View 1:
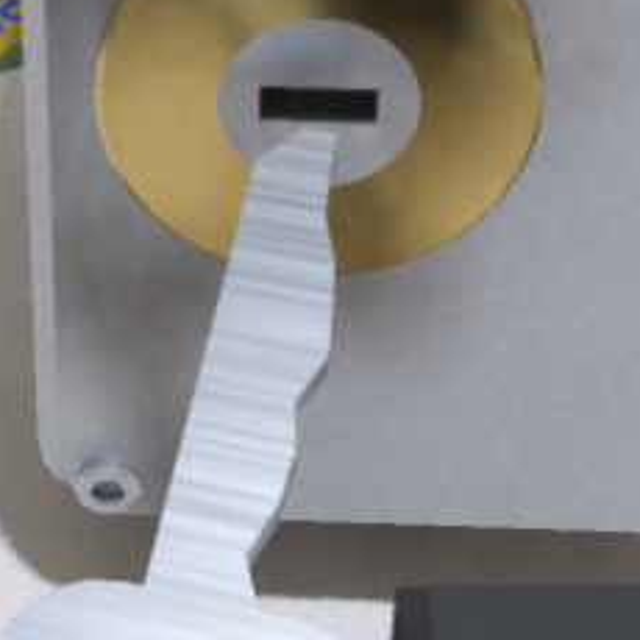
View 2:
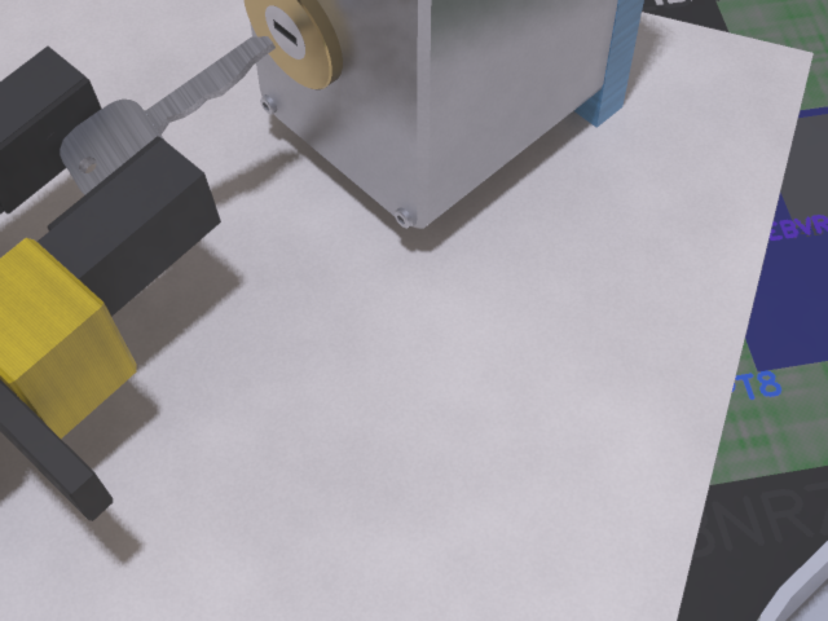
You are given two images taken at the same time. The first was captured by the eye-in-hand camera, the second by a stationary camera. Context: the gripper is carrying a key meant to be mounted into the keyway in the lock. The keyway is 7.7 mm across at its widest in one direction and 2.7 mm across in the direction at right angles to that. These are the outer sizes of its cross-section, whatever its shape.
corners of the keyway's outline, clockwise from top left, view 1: (259, 85), (379, 88), (377, 123), (258, 120)
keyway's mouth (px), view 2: (285, 32)
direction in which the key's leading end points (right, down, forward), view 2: [0.81, -0.58, 0.04]
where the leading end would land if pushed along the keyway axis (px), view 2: (285, 33)
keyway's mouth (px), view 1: (318, 104)
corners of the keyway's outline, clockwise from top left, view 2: (273, 18), (296, 37), (297, 46), (274, 27)
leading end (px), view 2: (272, 42)
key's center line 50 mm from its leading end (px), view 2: (79, 176)
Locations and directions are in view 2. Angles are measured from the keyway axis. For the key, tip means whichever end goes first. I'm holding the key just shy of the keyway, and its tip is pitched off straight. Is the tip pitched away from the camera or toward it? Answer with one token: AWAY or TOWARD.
TOWARD
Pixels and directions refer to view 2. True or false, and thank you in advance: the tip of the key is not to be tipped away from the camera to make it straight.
False
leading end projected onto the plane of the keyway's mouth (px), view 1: (318, 106)
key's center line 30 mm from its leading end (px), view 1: (213, 601)
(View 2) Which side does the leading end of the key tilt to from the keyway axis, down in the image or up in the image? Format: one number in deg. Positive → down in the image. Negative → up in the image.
-1
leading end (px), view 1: (320, 141)
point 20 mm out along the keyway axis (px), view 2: (213, 81)
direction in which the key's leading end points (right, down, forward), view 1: [0.24, -0.68, 0.70]
